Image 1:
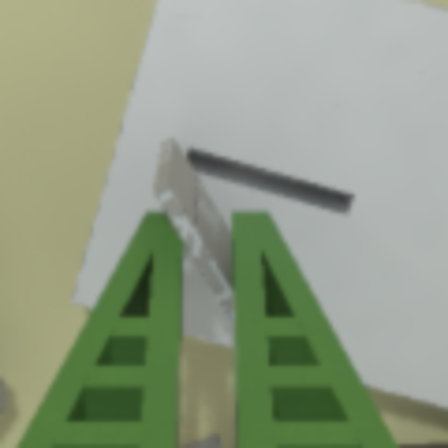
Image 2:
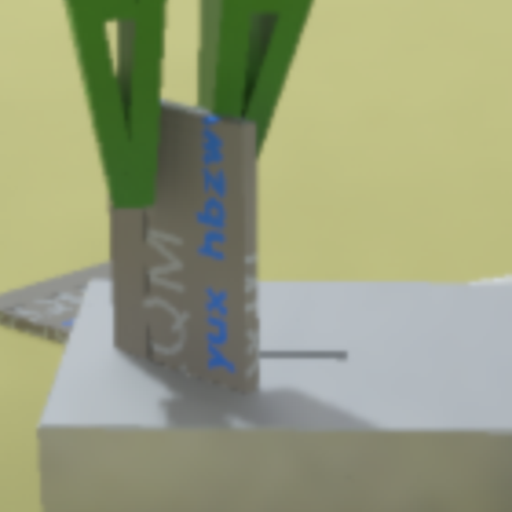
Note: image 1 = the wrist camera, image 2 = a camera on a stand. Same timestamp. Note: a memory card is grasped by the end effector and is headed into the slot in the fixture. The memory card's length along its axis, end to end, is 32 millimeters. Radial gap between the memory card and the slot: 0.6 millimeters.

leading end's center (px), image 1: [209, 209]
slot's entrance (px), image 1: [268, 181]
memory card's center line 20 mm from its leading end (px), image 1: [209, 244]
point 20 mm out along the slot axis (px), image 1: [275, 213]
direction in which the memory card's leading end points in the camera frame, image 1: [0.00, -0.20, 0.98]
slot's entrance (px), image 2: [245, 354]
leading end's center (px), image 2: [185, 369]
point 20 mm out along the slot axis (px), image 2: [243, 194]
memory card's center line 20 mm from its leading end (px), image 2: [181, 207]
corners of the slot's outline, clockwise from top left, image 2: [146, 349], [347, 350], [346, 359], [144, 357]
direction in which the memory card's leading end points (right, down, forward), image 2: [0.00, 0.87, 0.49]
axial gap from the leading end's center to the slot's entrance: 0 mm
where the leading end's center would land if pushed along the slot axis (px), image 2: [185, 370]
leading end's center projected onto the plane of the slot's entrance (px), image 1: [209, 209]
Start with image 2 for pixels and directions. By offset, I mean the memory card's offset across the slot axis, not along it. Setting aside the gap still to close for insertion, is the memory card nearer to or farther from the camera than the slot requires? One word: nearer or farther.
nearer
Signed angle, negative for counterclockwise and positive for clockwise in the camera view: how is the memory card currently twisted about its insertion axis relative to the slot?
43°
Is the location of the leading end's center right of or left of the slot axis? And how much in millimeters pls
left, 8 mm
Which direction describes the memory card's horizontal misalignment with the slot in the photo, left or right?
Left
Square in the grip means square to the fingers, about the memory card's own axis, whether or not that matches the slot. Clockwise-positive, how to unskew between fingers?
+30°
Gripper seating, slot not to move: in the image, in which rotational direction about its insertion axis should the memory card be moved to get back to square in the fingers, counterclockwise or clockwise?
Clockwise
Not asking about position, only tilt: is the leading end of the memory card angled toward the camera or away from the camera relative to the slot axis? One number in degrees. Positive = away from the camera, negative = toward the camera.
0
